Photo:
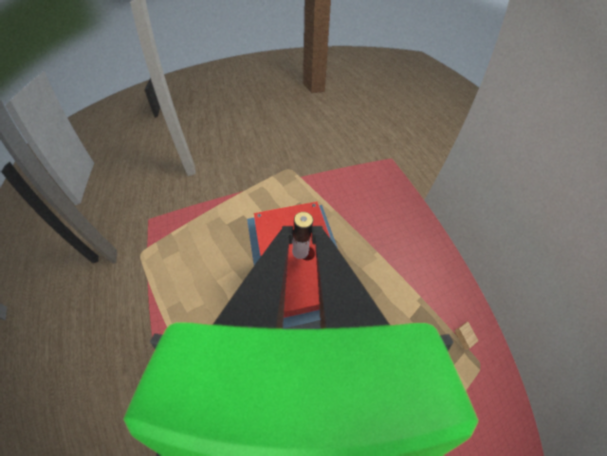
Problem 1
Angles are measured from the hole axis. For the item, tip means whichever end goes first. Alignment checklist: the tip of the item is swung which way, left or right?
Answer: left

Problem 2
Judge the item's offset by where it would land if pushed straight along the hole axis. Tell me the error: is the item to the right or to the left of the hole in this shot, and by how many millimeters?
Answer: To the left, 6.5 millimeters

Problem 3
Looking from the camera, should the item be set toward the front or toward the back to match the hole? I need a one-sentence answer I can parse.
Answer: It should be set toward the back.
